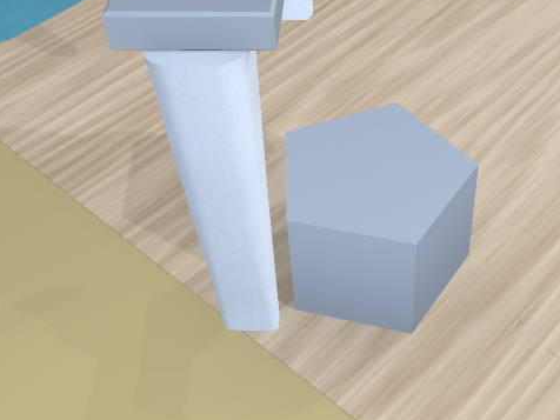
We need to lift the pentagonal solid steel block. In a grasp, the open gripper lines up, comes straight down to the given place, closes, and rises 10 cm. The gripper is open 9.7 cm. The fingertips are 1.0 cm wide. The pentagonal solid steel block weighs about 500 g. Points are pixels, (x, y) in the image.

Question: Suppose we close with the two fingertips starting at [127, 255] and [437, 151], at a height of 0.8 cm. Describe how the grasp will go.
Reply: A finger catches its edge, and pushes it aside.
